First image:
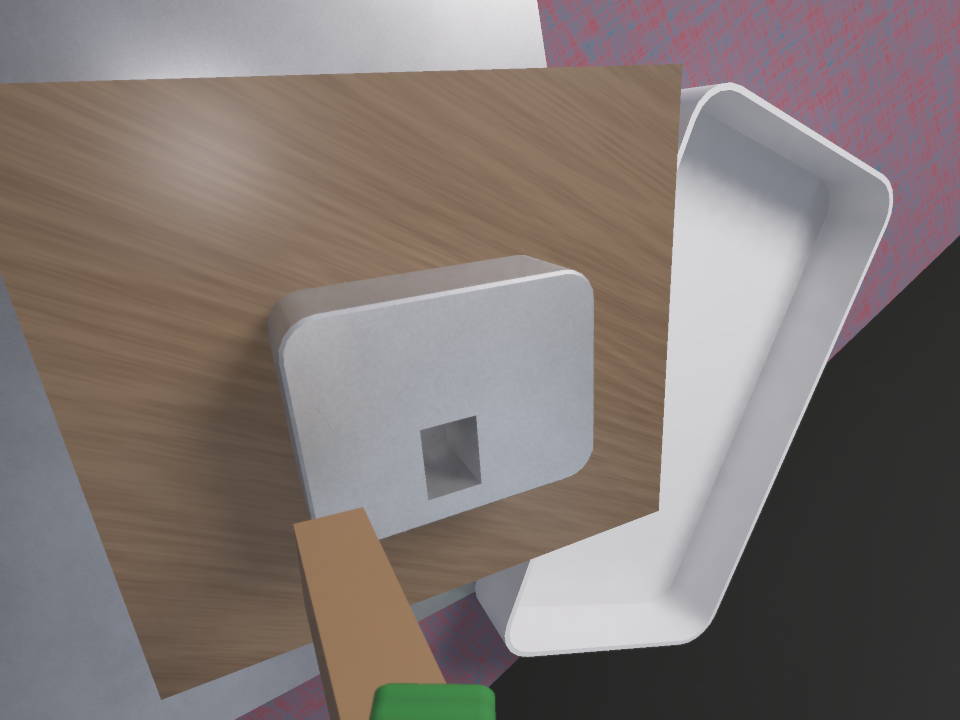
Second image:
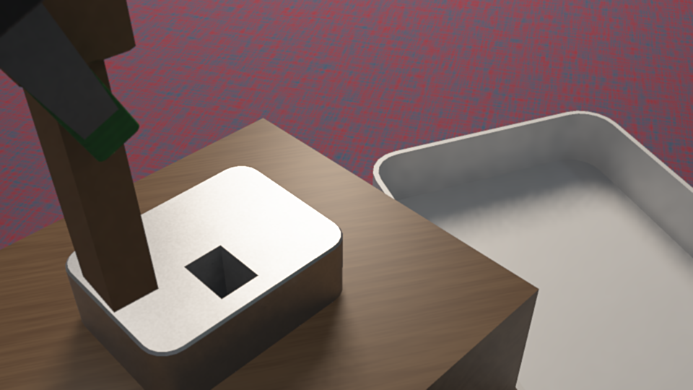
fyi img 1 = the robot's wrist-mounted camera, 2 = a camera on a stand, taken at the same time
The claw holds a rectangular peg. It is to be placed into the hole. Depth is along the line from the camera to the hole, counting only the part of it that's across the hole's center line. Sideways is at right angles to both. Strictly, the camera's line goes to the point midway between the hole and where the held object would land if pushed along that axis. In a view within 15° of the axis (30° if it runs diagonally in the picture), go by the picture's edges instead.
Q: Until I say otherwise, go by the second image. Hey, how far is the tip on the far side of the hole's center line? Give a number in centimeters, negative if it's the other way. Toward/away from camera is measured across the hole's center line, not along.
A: -1.43
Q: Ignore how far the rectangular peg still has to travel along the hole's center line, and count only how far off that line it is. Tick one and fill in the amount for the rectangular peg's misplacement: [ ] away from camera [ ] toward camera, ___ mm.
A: Toward camera, 14.3 mm
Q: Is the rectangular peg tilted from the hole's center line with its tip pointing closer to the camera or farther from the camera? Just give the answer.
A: closer
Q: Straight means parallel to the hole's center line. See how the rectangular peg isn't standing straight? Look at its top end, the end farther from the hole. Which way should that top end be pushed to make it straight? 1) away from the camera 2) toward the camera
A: 2
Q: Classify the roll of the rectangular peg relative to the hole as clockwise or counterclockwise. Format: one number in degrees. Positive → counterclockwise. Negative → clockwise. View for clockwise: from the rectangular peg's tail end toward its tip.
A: -4
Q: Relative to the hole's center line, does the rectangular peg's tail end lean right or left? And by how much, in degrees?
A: 1° left
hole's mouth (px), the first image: (452,458)
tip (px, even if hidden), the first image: (333,553)
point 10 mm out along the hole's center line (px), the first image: (470,481)
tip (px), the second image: (121,284)
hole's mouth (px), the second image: (221,271)
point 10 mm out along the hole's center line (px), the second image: (217,244)
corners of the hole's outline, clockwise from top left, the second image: (183,266), (220,244), (258,275), (221,299)
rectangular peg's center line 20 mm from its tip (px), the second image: (102,219)
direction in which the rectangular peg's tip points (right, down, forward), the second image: [0.02, 0.79, 0.61]
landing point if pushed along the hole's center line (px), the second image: (132,330)
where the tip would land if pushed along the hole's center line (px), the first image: (316,503)
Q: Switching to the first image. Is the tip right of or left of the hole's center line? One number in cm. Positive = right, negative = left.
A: -2.77
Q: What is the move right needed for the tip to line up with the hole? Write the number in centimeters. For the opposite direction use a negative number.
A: 2.77
